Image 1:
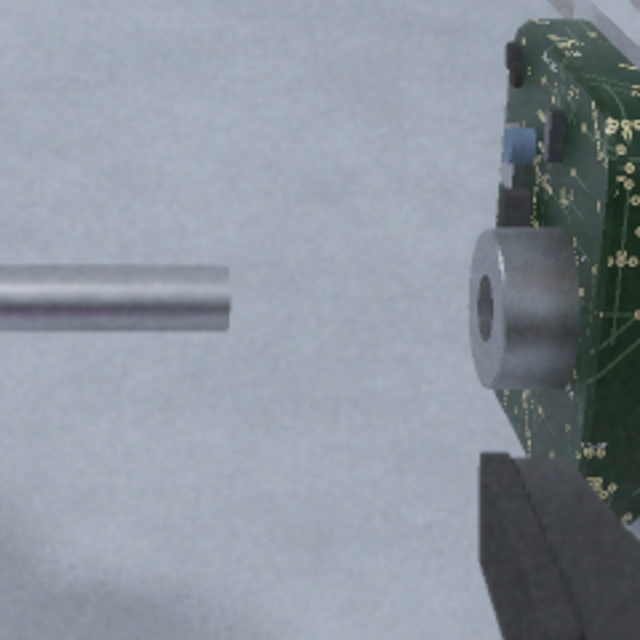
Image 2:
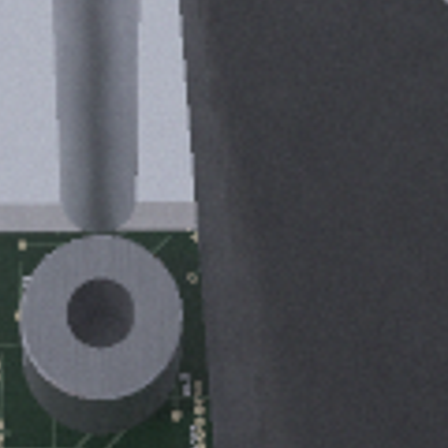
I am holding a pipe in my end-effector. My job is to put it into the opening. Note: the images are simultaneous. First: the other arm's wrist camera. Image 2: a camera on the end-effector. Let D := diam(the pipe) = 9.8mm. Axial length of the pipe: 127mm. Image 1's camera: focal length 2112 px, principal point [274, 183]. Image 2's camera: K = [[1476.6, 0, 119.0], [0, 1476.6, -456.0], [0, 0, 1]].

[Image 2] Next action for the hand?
Move the pipe 0.0039 m away from the viewer. Then slide it straight in.
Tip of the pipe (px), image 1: [226, 298]
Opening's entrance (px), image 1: [485, 308]
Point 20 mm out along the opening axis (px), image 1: [350, 308]
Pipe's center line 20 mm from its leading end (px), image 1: [89, 298]
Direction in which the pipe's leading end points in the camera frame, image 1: [0.99, 0.01, 0.12]
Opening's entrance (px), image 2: [100, 312]
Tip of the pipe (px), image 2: [98, 196]
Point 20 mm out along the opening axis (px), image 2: [99, 239]
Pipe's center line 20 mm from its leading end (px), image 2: [97, 104]
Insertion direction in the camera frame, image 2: [0.00, 0.81, 0.59]
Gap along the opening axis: 0.0376 m
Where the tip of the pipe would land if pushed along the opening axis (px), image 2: [100, 340]
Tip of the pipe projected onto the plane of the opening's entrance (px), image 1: [479, 298]
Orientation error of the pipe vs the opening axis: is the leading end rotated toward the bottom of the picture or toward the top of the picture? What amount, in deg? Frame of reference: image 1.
0°
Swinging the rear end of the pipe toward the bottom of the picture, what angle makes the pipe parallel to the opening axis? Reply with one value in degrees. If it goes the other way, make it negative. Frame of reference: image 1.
0
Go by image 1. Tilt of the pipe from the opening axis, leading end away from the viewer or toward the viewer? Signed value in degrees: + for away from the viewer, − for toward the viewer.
0
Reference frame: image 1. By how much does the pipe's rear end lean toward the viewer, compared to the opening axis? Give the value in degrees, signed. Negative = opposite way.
0
